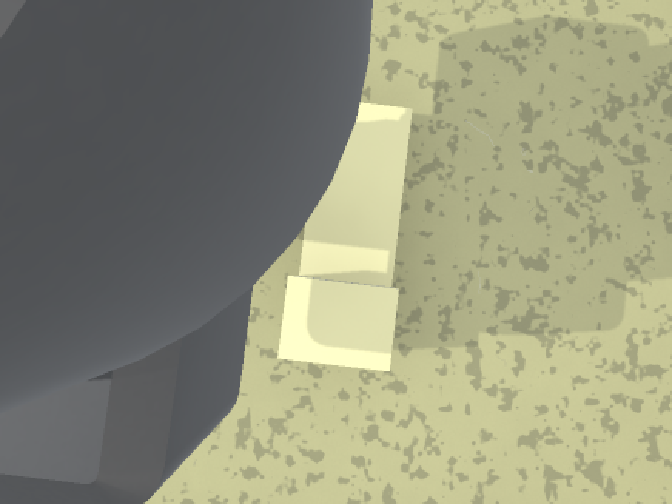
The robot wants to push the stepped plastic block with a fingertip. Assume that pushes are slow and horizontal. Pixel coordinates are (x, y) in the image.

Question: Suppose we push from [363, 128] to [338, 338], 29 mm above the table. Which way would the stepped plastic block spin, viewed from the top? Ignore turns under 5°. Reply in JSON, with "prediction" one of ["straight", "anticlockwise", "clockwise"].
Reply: {"prediction": "straight"}
